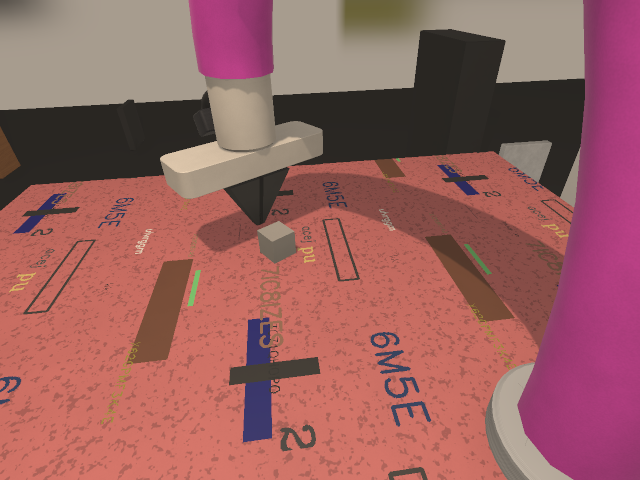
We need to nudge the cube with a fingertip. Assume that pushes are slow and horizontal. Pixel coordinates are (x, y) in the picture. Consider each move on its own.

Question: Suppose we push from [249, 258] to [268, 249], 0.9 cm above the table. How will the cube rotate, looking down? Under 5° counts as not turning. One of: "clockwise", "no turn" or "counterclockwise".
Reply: no turn

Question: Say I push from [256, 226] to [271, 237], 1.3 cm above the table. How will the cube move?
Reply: It slides along with almost no turn.

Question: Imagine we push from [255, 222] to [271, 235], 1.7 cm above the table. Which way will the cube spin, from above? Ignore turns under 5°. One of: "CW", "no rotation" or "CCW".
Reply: no rotation

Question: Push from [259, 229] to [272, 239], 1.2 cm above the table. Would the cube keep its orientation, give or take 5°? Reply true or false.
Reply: true

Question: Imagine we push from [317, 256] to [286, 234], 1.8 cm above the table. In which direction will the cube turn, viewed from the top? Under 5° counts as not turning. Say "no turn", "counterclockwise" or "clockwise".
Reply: counterclockwise

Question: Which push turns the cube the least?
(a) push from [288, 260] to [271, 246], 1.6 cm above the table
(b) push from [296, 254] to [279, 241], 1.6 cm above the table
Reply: (b)
